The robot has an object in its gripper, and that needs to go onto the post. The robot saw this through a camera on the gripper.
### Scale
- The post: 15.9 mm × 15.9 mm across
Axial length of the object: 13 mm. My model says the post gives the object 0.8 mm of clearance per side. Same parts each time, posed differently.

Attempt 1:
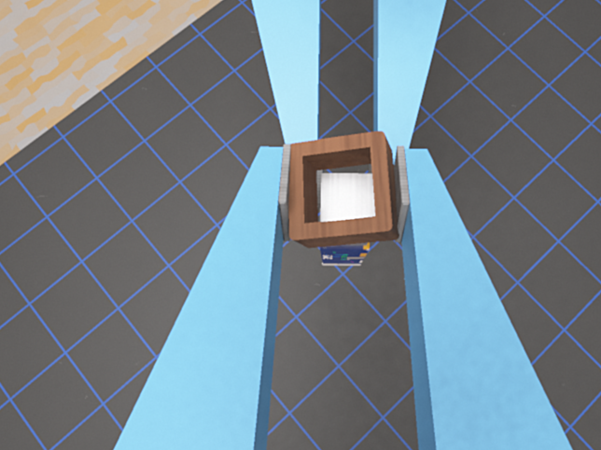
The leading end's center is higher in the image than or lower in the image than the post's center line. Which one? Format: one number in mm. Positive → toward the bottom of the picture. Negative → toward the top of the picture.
2
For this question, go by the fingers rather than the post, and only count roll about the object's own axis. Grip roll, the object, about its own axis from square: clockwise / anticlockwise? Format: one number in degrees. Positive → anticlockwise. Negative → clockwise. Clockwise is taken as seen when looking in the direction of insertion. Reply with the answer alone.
3
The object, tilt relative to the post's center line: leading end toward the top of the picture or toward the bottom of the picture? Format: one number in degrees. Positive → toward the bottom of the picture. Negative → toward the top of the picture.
2
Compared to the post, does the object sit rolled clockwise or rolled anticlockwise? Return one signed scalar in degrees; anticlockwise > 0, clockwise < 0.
4
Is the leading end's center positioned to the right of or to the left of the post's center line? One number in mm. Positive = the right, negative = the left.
0
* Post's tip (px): (348, 199)

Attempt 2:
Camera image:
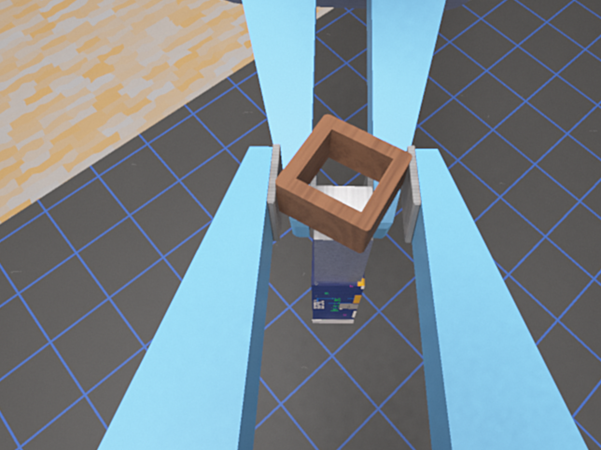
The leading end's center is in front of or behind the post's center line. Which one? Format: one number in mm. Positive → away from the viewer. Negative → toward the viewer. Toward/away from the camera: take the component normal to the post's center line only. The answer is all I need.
2
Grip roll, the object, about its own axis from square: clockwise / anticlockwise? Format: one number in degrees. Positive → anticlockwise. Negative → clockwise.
-28
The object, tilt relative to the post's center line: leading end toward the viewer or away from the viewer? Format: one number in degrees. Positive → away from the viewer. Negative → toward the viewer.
-7
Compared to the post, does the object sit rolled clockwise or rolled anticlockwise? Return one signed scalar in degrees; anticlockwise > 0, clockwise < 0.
-29
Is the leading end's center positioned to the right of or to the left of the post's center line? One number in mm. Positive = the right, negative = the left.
-1
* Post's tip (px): (343, 212)

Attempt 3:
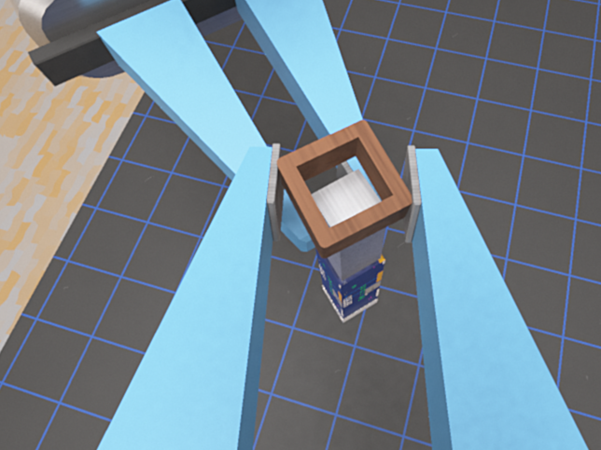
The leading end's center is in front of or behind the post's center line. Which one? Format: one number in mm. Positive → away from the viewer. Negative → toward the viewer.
-1
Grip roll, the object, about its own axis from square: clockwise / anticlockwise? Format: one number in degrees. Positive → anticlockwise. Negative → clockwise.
29
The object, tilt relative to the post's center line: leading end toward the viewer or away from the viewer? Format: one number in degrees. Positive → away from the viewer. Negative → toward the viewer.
5
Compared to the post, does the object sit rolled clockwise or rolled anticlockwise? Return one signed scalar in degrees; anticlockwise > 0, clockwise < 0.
-3
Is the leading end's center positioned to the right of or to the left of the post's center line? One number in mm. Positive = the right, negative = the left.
-2
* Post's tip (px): (349, 203)

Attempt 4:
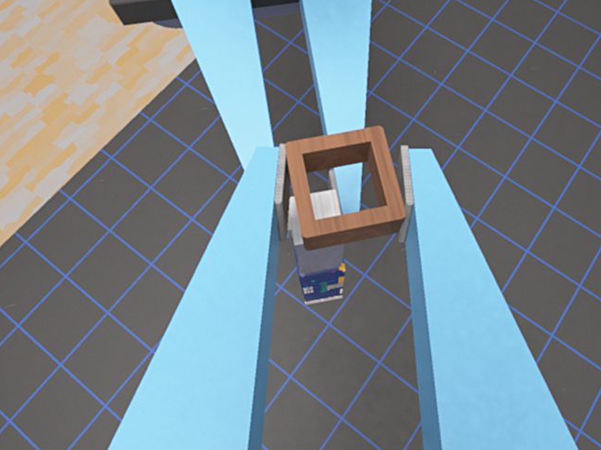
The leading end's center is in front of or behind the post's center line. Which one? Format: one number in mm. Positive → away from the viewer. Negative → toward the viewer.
-3
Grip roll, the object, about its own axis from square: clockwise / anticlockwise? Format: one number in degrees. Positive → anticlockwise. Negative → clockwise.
12
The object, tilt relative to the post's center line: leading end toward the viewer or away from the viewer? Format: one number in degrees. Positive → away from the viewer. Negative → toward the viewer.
0
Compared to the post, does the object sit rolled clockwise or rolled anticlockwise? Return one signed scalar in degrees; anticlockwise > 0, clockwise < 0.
1
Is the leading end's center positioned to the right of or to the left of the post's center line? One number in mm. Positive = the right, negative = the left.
8
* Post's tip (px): (315, 216)

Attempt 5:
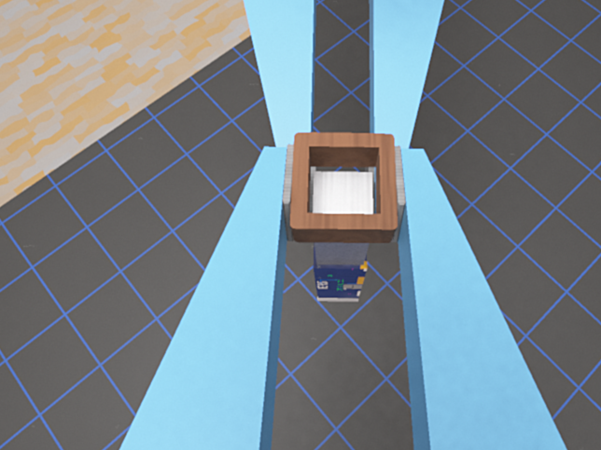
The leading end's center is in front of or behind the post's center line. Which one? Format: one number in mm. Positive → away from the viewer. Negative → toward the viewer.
0
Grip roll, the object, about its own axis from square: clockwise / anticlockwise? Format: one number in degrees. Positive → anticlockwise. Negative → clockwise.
0
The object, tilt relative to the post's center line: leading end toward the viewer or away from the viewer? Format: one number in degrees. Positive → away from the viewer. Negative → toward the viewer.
0
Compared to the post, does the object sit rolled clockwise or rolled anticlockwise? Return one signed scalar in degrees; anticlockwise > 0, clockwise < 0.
0
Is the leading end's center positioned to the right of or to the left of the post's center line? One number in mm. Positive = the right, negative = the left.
0
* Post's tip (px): (342, 199)

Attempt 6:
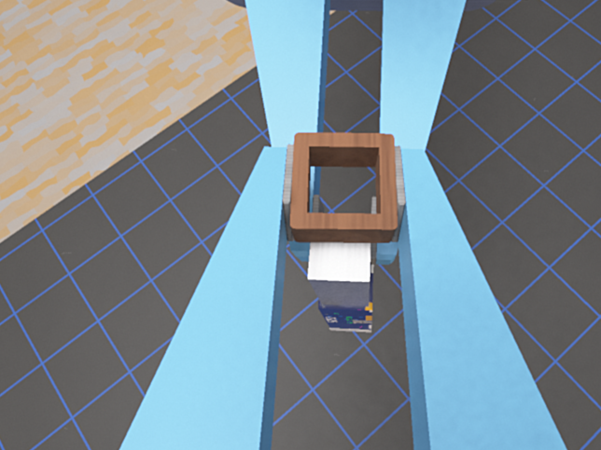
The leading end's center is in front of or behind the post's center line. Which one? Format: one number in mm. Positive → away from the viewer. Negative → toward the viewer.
13
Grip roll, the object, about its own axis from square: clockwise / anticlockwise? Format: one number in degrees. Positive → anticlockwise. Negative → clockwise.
0
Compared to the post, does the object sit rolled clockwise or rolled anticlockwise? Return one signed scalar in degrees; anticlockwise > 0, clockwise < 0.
3
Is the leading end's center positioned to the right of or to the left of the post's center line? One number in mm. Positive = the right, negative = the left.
3
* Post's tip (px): (340, 250)

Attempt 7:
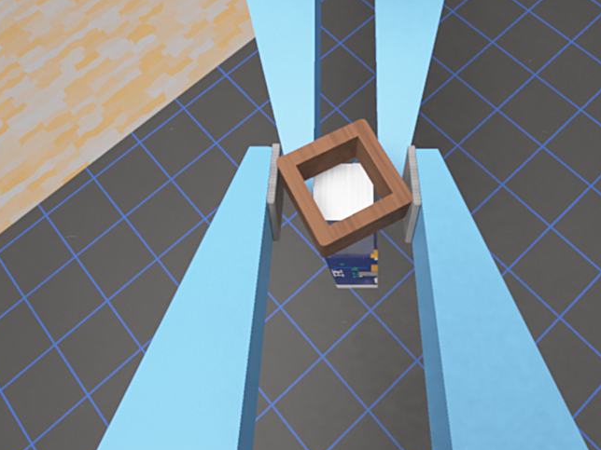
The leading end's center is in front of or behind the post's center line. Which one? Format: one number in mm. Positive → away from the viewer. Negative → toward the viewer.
-2
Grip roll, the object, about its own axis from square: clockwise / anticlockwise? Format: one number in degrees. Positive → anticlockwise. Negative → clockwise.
29
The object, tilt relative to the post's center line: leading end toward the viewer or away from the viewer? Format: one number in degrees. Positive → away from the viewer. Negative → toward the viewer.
-1
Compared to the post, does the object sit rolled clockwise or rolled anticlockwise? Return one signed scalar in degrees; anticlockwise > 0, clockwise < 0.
29
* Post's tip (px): (343, 191)

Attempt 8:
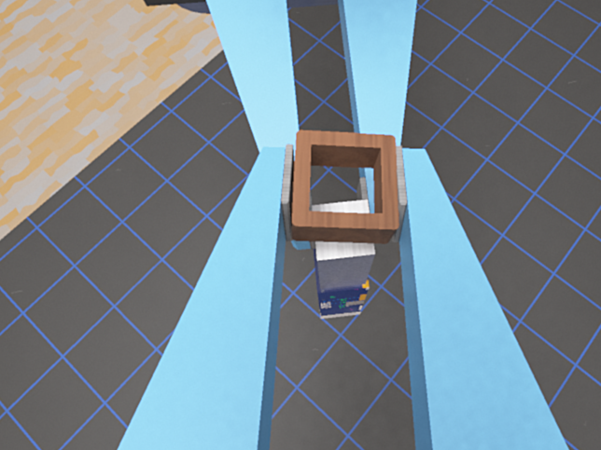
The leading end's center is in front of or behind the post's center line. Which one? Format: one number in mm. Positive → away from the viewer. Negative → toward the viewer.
6
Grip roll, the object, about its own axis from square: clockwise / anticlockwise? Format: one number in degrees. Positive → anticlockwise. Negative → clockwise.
0
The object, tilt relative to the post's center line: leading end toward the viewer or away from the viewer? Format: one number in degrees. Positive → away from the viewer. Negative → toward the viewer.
-1
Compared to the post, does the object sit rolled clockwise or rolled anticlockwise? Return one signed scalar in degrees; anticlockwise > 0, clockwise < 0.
-7
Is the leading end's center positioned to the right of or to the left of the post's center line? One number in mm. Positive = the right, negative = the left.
-1
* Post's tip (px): (342, 229)
